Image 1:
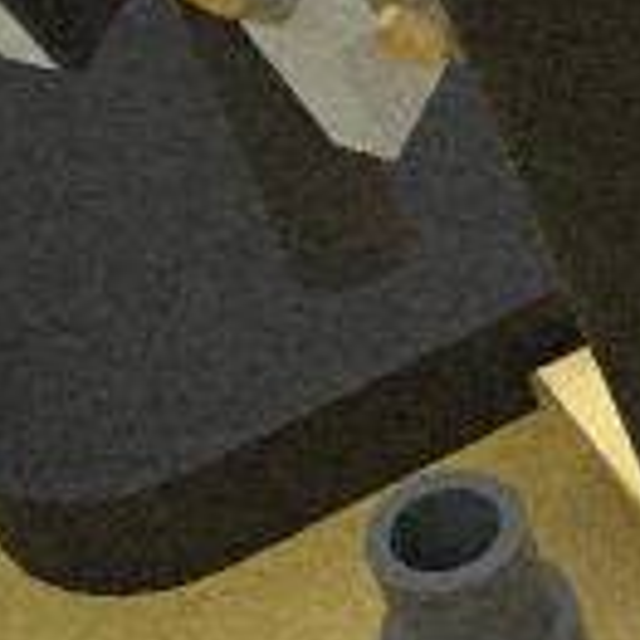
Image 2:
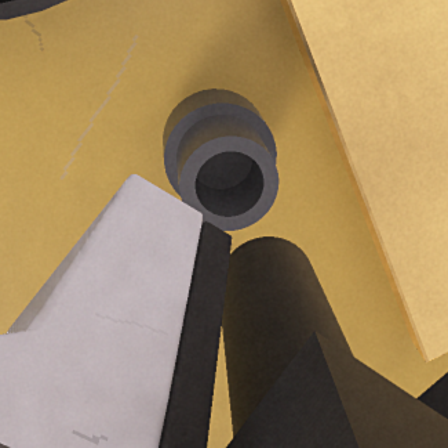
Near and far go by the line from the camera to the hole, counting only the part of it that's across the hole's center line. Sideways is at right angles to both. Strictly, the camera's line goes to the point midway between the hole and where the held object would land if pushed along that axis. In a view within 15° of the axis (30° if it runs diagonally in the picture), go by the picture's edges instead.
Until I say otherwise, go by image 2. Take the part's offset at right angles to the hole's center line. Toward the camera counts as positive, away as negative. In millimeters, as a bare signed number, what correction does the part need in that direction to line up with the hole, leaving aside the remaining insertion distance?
-0.7

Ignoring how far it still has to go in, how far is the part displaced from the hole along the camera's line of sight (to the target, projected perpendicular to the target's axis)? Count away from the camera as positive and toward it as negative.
-0.7 mm

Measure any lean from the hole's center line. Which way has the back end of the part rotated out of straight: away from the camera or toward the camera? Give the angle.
Toward the camera, 5.2°

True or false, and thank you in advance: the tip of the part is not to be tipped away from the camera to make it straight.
True

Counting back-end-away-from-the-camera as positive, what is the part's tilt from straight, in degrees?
-5.2 degrees
